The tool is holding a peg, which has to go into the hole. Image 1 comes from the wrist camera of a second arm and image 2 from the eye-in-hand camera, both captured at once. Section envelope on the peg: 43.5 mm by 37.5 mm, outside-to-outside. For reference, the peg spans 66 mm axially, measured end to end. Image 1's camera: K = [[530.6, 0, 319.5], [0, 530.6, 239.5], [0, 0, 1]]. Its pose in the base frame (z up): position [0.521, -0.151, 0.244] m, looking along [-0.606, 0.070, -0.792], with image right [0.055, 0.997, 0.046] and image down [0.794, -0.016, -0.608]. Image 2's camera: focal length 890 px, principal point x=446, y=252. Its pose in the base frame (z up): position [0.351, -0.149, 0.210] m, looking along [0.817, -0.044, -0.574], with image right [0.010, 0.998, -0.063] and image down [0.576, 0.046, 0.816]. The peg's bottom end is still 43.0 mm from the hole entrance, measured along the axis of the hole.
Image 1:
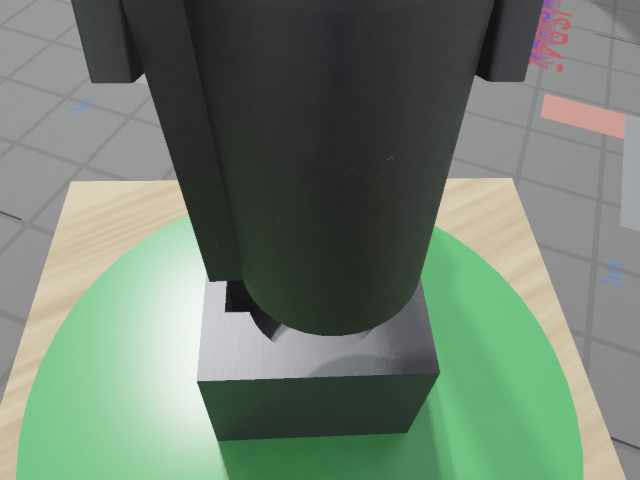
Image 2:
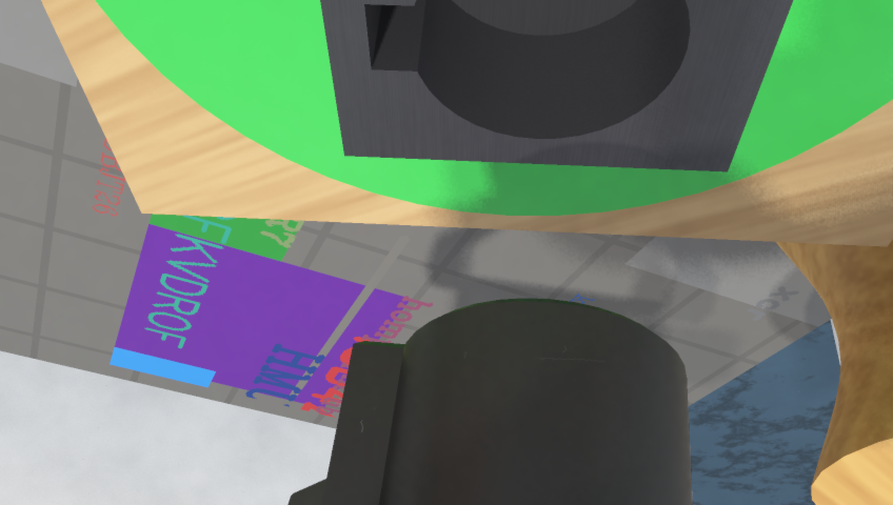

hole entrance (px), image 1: x=315, y=292
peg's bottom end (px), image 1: x=331, y=257
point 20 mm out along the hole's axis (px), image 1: x=318, y=251
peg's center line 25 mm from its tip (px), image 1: x=332, y=173
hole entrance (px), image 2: x=547, y=44
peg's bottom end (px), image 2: x=541, y=368
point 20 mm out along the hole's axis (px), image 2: x=547, y=148
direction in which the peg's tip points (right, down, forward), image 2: [0.11, -0.81, 0.57]
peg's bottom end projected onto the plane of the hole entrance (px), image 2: x=541, y=131
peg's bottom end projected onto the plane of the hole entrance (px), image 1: x=321, y=349

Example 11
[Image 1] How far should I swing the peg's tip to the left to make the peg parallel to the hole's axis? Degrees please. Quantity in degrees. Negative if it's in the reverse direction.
3

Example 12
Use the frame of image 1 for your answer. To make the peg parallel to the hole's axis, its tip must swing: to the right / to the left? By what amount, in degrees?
3 degrees left

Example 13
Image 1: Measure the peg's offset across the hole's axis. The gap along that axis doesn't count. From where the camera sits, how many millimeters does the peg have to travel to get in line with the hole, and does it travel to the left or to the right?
3.0 mm, to the left

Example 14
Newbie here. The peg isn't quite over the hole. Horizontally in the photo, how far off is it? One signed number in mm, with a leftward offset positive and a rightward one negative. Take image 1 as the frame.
-3.0 mm

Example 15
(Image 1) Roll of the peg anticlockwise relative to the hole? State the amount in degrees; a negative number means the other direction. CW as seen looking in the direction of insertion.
1

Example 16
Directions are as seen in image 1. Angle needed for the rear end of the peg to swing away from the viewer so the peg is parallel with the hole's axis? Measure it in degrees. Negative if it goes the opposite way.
0

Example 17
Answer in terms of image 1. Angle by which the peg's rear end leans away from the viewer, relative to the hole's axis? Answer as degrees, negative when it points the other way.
0

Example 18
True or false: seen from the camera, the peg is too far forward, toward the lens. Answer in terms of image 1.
True

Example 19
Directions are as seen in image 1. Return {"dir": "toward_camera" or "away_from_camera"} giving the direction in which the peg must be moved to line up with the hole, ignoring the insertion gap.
{"dir": "away_from_camera"}

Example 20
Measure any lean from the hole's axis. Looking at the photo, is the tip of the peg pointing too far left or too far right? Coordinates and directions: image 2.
It's pointing too far right.

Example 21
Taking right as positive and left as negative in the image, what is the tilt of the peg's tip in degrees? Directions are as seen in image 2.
3°
